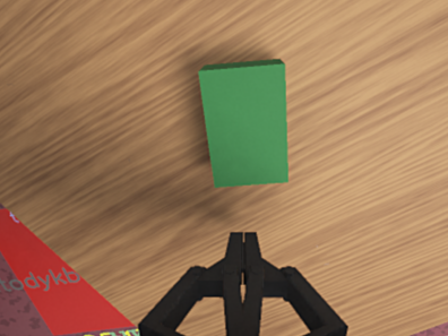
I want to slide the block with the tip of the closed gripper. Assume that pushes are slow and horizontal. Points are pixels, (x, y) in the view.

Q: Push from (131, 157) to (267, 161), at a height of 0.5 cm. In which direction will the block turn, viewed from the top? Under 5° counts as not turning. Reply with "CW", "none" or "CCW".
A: CCW
